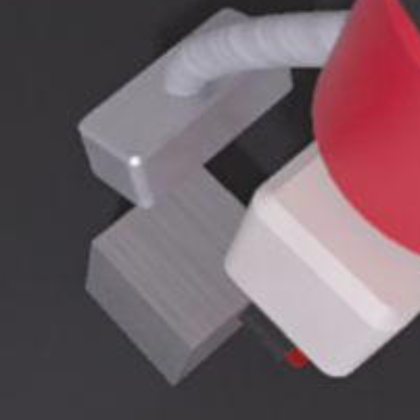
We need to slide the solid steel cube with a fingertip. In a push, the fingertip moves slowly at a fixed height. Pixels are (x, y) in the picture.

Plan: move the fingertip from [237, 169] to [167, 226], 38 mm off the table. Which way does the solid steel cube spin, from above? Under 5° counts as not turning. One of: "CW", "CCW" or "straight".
CCW
